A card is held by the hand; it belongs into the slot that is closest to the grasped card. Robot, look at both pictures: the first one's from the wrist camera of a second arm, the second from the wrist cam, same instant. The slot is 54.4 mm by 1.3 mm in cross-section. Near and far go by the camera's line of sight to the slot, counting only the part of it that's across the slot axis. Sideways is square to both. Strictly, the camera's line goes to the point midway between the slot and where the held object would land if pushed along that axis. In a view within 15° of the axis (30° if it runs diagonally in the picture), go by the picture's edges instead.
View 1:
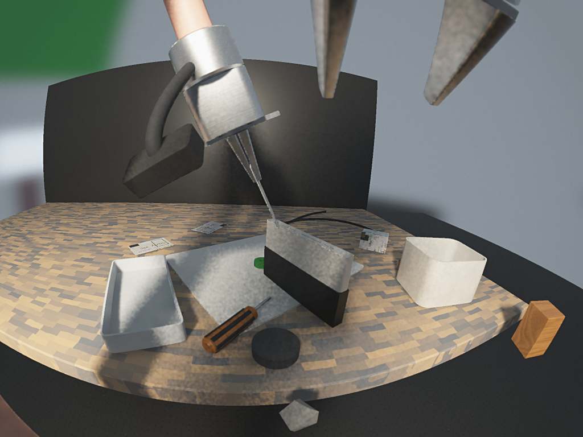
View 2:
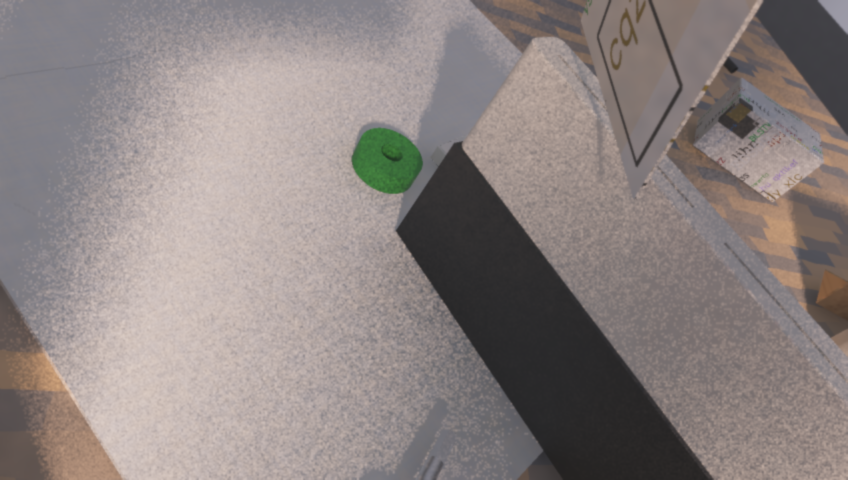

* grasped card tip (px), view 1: x=275, y=221
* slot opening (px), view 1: x=283, y=225
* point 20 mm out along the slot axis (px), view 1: x=284, y=210
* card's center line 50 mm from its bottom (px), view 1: x=261, y=188
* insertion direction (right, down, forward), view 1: [-0.07, 0.96, 0.26]
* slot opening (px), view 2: x=622, y=126
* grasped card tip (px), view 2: x=606, y=103
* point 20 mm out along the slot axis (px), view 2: x=676, y=67
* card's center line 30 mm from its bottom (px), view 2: x=647, y=9
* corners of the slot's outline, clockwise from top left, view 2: x=559, y=57, x=562, y=57, x=691, y=203, x=689, y=204
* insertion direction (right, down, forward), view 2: [-0.42, 0.58, 0.70]
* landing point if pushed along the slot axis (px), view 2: x=591, y=121
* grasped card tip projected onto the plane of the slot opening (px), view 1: x=275, y=225
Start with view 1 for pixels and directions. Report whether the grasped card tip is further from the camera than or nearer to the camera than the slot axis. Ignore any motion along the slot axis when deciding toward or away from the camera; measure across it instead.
nearer
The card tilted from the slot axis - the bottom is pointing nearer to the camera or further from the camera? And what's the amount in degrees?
further, 15°
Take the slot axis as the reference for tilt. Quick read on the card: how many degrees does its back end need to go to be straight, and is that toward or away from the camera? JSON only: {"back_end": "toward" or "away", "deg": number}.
{"back_end": "away", "deg": 15}
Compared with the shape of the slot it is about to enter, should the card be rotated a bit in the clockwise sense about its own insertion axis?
No
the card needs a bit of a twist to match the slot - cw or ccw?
ccw
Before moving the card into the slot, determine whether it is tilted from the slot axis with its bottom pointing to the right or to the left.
right
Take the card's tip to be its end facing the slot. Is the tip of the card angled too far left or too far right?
Too far right
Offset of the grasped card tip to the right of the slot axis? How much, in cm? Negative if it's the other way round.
-1.03
